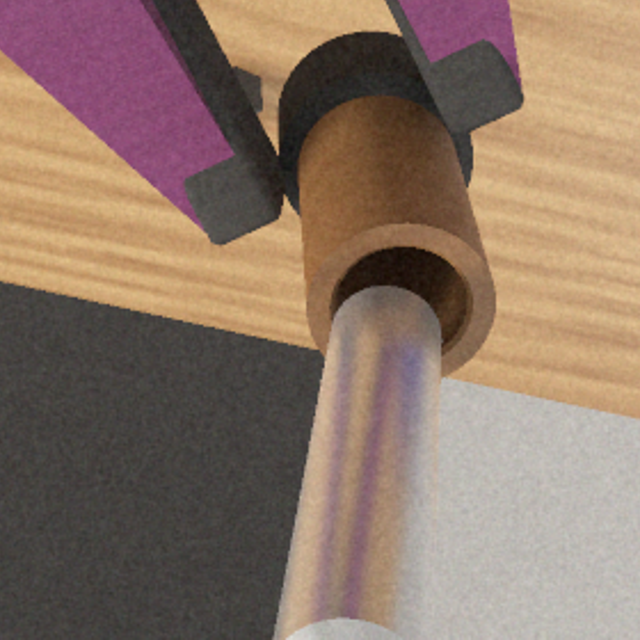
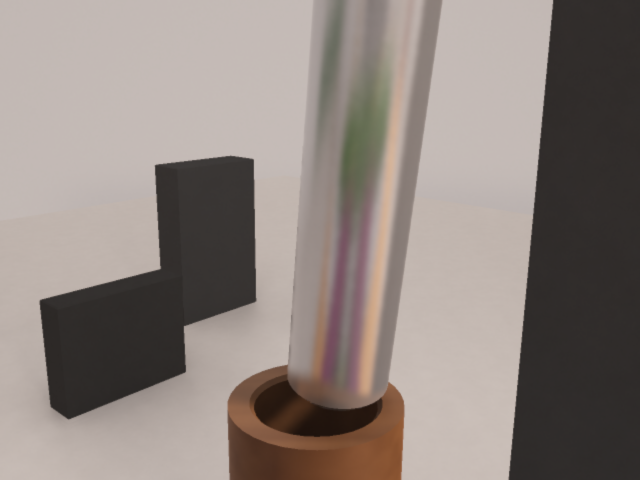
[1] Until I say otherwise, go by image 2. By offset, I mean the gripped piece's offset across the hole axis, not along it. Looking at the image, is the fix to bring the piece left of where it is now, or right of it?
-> The fix is to bring it left.
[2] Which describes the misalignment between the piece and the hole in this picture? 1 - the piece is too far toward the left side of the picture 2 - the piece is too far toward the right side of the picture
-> 2
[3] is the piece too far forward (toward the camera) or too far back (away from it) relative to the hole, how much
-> too far back, 1 mm
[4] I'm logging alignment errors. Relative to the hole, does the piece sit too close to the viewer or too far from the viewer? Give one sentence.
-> It sits too far from the viewer.
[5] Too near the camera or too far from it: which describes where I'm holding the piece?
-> Too far from it.
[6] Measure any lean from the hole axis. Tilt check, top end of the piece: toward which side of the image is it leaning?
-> Right
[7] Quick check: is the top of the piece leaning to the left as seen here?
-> No.
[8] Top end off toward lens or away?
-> toward
